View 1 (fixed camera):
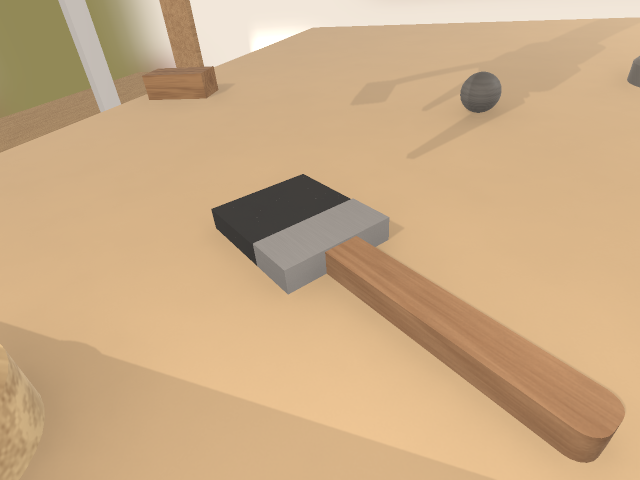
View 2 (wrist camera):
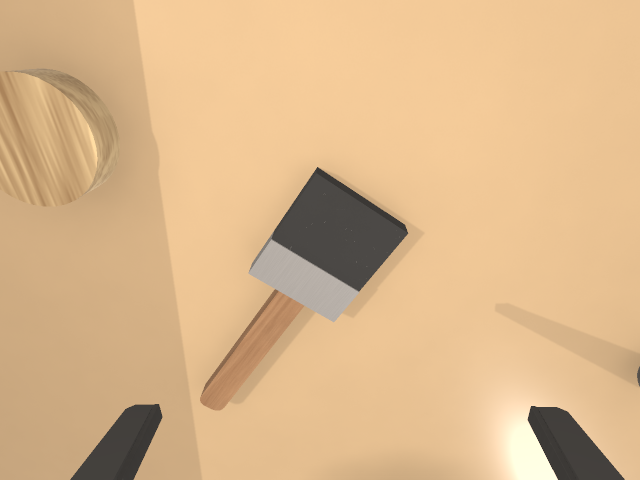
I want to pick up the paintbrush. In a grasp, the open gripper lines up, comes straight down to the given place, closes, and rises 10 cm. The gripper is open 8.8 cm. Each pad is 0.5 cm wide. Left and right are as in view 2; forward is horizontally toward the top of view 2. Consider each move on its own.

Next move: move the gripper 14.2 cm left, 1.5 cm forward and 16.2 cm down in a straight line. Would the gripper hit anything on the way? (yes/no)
yes

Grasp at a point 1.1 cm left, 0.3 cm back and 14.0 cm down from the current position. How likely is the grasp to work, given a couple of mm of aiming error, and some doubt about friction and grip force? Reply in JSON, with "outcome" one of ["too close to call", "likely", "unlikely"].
{"outcome": "unlikely"}

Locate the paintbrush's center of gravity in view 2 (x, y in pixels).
(296, 288)

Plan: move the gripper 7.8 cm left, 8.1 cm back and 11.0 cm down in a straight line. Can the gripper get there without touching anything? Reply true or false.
true

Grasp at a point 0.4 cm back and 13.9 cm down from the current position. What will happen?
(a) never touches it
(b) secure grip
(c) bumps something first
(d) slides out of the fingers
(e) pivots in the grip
d

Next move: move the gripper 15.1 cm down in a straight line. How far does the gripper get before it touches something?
About 14.5 cm

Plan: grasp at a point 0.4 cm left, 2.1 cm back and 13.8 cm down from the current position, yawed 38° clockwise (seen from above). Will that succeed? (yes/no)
yes

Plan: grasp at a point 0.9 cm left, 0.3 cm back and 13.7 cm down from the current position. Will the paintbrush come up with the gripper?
No.

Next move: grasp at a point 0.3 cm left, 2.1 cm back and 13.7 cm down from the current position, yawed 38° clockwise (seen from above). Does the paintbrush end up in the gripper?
Yes

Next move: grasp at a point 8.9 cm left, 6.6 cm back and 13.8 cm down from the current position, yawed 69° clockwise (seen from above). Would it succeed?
No

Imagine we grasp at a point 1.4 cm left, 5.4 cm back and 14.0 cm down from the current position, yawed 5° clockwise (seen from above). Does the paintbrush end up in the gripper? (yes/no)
yes
